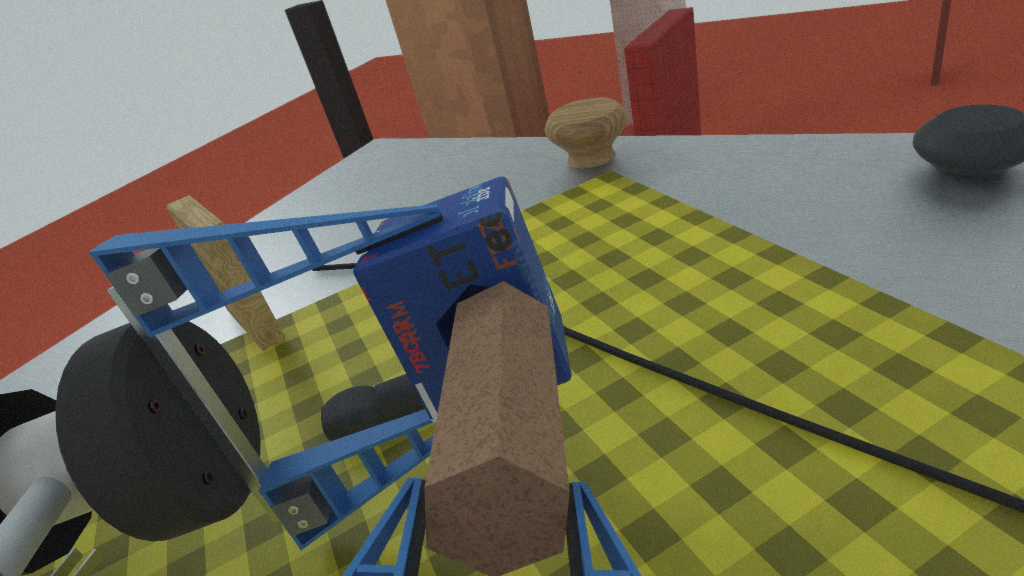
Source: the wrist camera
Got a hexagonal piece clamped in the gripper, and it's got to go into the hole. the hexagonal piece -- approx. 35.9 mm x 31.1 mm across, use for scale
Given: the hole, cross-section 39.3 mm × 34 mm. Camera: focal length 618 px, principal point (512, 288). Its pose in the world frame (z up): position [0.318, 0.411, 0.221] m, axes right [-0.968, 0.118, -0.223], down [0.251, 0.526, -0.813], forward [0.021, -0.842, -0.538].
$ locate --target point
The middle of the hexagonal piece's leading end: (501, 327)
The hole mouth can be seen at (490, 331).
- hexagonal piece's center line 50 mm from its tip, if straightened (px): (499, 413)
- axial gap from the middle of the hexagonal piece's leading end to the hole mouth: 3 mm

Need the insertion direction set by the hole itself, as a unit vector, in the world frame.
[-0.08, -0.98, -0.15]

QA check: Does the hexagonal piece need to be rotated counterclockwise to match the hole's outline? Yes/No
Yes

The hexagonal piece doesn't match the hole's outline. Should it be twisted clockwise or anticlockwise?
anticlockwise

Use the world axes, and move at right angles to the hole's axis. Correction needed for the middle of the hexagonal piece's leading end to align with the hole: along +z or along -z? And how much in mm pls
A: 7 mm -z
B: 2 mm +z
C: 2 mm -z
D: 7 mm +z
C

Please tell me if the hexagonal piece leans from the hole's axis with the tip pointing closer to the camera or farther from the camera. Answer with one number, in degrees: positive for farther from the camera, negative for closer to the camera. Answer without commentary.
-1
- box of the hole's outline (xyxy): [438, 285, 543, 374]

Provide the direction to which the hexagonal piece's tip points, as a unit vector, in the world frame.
[-0.09, -0.99, -0.14]
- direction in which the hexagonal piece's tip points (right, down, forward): [0.00, -0.43, 0.90]
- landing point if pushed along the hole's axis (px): (501, 324)

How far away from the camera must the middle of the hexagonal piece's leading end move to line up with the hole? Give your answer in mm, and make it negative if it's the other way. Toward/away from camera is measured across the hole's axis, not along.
+3

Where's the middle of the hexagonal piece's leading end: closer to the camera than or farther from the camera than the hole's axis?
closer
